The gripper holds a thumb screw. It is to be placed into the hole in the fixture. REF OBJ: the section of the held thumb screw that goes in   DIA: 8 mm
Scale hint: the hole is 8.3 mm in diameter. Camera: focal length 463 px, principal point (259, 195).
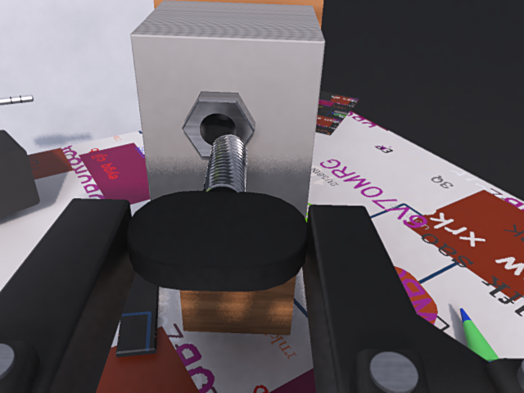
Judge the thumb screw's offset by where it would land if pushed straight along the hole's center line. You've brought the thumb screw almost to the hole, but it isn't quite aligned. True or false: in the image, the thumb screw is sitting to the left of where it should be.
False

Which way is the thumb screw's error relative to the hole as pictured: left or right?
Right

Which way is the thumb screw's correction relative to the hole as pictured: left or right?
Left

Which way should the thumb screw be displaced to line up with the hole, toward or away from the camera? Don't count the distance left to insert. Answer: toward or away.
toward

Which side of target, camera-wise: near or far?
Far.
